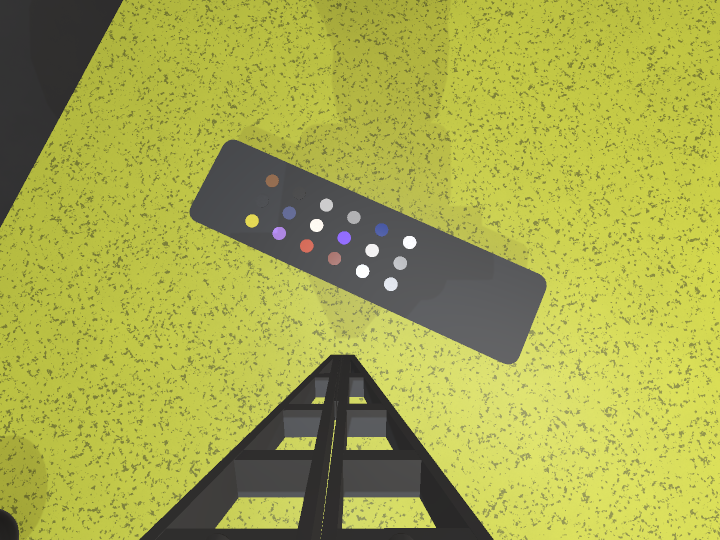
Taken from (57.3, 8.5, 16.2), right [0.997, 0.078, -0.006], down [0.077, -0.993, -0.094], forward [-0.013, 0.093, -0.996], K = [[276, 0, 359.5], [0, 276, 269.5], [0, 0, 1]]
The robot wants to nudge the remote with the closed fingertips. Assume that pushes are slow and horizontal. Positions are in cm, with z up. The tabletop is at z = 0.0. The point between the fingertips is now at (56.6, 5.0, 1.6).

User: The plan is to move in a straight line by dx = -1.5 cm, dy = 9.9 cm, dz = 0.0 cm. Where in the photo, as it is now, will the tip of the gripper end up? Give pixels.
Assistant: (330, 174)

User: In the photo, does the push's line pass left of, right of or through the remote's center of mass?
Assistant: Left of it

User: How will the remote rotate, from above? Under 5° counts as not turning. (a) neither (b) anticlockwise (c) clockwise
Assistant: c
